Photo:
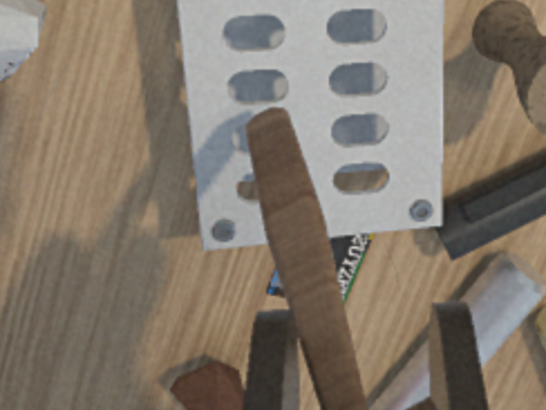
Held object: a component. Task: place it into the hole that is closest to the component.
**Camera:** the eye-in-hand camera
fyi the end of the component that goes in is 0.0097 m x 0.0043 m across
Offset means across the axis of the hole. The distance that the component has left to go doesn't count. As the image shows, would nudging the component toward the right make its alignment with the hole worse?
Yes
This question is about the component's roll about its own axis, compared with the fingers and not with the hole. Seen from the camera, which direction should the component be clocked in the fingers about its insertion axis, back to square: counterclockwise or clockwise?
clockwise
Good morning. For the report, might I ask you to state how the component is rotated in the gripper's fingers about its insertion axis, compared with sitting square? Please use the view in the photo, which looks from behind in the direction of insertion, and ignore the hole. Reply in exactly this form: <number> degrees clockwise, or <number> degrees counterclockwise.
23 degrees counterclockwise
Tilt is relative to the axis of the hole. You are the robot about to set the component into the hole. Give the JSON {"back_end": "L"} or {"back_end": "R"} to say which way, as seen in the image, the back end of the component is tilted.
{"back_end": "R"}
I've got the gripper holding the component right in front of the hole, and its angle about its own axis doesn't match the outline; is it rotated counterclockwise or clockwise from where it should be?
It's rotated 23° counterclockwise from where it should be.
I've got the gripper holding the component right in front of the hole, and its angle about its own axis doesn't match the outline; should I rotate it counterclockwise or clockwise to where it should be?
Rotate it 23° clockwise.
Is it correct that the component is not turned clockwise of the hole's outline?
Yes
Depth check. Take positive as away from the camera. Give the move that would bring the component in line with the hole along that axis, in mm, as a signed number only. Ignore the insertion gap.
-1
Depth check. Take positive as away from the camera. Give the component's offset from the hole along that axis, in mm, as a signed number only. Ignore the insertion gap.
+1
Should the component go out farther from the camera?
No
